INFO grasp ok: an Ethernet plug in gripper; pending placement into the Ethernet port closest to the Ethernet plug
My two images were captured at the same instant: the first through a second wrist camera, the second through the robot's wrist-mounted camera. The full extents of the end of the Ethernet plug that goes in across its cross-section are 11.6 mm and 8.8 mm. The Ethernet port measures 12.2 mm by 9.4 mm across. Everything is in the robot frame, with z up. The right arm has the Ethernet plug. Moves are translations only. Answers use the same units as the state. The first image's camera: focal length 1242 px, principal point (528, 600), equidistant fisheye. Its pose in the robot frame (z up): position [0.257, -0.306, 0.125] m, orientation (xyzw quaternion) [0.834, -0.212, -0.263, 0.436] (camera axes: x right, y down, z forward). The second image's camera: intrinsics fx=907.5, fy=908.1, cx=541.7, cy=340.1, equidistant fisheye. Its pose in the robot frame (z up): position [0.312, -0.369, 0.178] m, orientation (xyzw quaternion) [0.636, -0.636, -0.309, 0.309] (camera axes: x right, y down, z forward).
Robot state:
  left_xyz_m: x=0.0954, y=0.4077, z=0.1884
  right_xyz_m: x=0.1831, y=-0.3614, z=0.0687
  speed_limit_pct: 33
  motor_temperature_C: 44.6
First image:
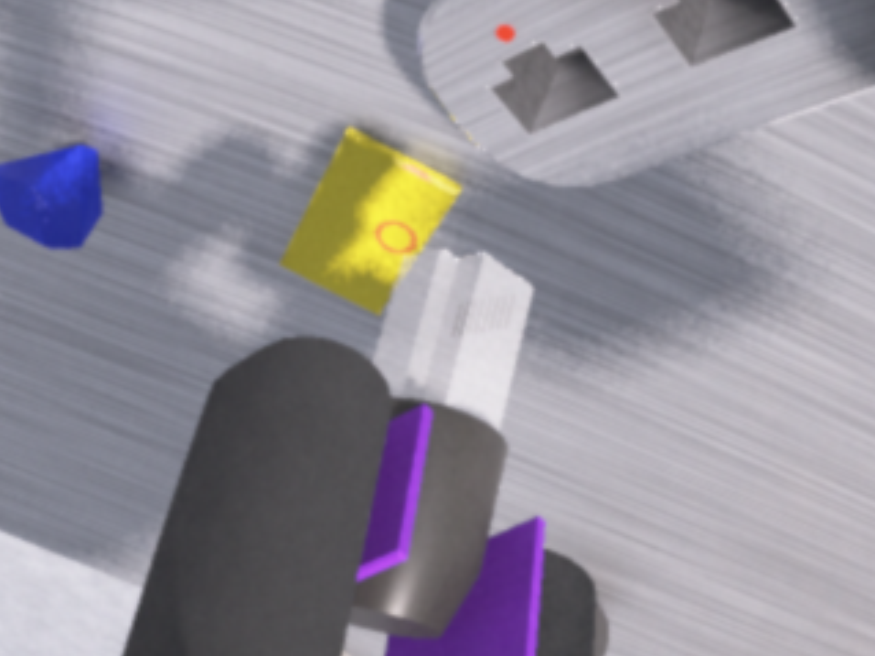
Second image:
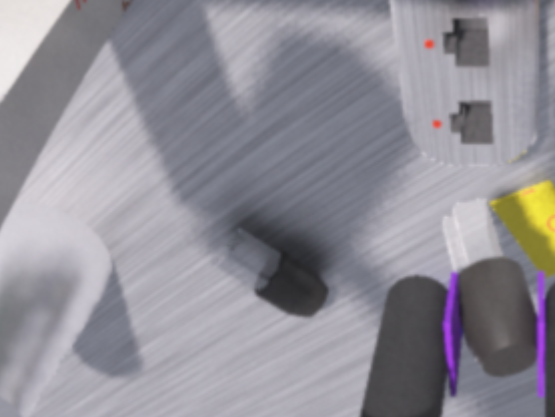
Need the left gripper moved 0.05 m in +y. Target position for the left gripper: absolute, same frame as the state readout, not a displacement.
x=0.0954, y=0.4577, z=0.1884
